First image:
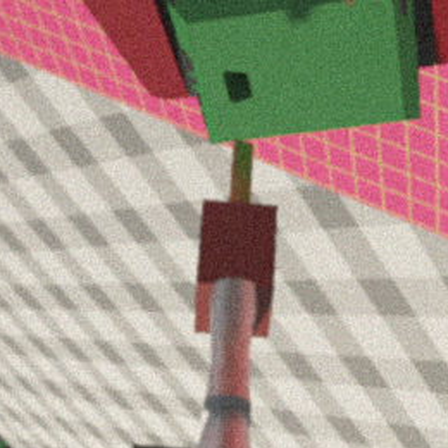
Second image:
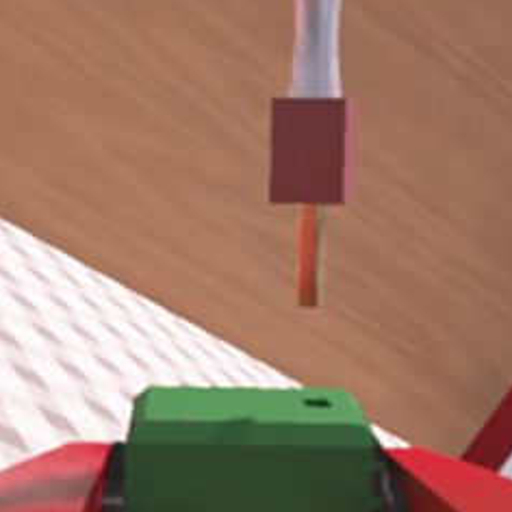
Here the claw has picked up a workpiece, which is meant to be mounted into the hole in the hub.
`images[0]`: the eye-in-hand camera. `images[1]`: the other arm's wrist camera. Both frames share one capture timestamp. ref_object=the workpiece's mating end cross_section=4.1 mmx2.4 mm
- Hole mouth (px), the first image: [238, 86]
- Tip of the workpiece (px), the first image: [242, 153]
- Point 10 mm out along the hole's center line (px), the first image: [233, 149]
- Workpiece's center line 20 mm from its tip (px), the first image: [234, 295]
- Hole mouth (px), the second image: [316, 403]
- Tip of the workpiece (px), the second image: [309, 305]
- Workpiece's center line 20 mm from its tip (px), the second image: [314, 118]
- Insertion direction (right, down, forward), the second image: [-0.02, 0.99, 0.13]
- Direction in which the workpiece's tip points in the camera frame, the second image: [-0.01, 0.99, 0.13]
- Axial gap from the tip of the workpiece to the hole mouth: 10.8 mm
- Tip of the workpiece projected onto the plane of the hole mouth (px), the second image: [306, 403]
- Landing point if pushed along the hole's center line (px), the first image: [247, 84]

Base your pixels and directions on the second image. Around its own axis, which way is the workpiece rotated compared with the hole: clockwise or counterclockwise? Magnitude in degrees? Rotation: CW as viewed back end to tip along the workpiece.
15.2° clockwise

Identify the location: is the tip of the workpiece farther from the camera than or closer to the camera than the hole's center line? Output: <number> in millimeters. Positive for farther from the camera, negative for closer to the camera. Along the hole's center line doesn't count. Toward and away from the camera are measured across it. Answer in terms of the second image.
-0.2

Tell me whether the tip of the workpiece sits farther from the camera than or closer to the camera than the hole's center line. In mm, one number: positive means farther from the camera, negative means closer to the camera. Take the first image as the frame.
-0.3

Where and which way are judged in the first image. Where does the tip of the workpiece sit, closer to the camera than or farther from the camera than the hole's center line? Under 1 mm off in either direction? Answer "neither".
neither
